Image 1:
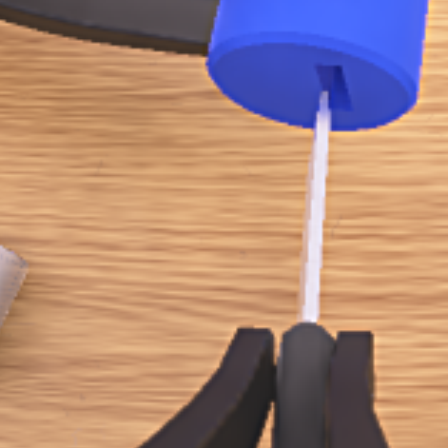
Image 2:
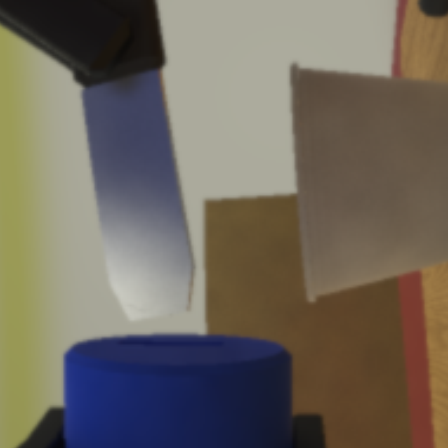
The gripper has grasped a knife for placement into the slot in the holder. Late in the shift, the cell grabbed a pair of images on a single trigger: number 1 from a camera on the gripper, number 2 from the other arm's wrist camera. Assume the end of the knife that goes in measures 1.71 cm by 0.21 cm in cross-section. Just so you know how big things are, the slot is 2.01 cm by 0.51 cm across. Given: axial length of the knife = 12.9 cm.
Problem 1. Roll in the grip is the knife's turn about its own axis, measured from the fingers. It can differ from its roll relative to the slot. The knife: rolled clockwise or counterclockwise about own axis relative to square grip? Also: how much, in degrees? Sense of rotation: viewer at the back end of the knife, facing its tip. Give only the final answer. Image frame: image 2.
Clockwise, 11°
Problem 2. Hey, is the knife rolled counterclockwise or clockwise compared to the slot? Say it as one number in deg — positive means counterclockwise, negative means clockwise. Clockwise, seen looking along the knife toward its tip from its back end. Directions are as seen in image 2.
-14
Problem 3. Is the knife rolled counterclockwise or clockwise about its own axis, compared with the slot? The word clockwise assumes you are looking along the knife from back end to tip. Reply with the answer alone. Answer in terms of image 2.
Clockwise
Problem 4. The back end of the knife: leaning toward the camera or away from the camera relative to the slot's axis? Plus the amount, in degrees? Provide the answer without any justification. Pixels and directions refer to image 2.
Away, 7°
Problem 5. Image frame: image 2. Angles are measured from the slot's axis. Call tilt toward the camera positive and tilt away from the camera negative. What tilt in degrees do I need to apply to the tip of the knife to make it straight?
-7°
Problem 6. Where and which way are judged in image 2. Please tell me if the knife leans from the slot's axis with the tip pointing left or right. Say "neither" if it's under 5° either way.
Right
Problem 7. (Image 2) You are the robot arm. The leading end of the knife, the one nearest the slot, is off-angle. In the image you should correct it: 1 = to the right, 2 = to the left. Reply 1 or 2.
2
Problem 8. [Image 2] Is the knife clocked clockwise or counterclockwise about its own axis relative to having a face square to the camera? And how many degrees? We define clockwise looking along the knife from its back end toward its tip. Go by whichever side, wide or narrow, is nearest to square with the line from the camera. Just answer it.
Clockwise, 21°
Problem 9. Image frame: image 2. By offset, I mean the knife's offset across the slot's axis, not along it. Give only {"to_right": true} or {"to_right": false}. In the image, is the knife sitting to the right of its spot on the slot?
{"to_right": false}
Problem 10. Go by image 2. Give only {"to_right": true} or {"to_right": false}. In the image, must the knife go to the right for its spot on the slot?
{"to_right": true}
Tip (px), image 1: (321, 109)
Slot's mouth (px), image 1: (334, 88)
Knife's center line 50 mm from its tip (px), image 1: (304, 357)
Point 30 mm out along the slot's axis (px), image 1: (312, 236)
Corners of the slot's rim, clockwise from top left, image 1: (314, 64), (341, 66), (353, 111), (328, 109)
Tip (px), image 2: (159, 316)
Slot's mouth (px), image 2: (170, 343)
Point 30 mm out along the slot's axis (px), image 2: (170, 187)
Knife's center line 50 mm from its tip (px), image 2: (119, 67)
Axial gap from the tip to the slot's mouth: 5.5 mm
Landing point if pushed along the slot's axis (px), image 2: (159, 344)
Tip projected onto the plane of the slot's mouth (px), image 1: (325, 83)
